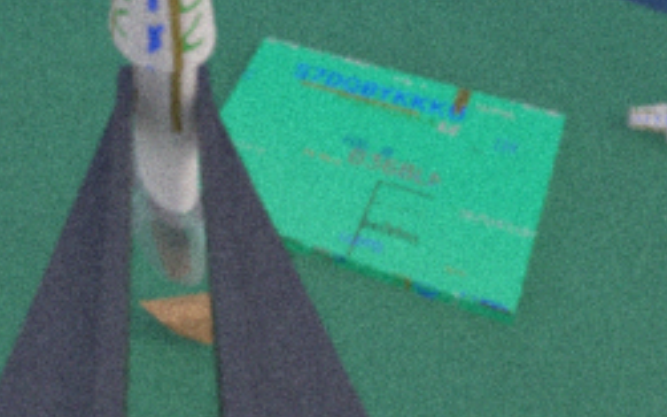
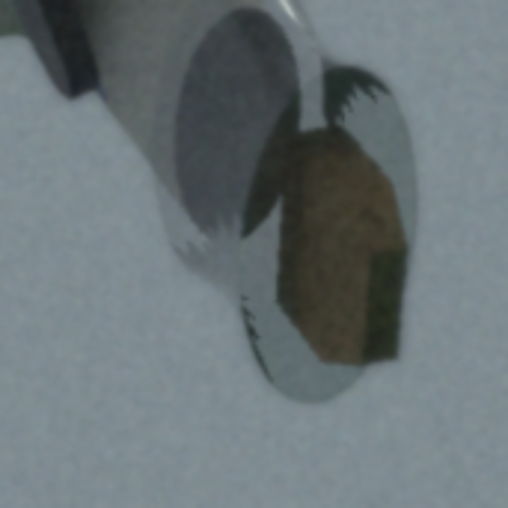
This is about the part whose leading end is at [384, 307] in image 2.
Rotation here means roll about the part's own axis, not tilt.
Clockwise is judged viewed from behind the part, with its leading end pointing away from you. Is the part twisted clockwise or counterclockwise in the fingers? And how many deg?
counterclockwise, 19°

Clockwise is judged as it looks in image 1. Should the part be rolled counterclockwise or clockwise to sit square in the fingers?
clockwise

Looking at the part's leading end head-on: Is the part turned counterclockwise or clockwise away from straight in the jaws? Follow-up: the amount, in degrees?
clockwise, 19°
